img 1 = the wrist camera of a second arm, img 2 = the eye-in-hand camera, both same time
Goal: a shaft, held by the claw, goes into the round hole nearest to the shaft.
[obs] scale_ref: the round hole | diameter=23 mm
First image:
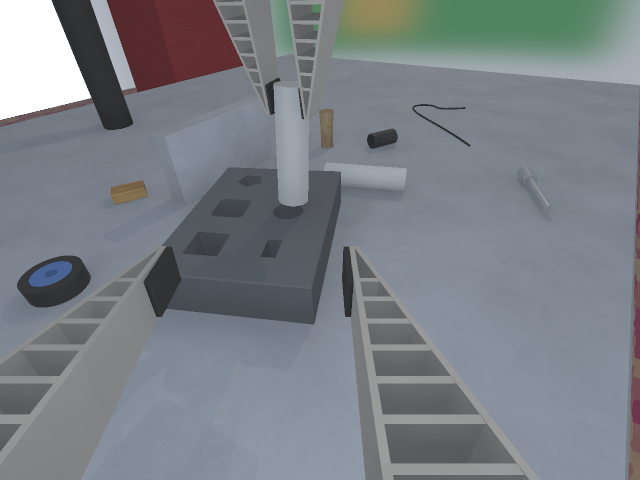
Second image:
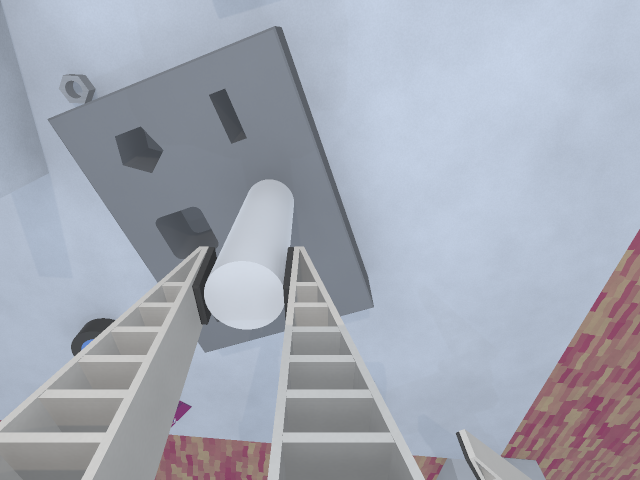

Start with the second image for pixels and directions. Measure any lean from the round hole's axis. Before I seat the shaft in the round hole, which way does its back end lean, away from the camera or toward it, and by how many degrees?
Toward the camera, by 5 degrees.

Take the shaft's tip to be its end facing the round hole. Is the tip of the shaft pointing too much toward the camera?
No

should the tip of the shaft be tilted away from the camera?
no

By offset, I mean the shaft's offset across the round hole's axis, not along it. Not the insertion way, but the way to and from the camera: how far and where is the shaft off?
6.3 mm too close to the camera

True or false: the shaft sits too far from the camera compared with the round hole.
False

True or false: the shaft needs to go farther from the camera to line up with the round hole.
True
